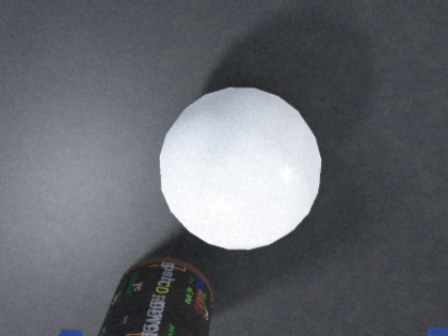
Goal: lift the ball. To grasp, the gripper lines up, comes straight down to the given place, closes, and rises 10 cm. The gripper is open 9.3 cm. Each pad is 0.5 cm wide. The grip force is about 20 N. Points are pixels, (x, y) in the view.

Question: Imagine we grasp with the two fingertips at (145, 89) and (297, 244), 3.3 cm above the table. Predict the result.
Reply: It's held firmly, and lifts cleanly.
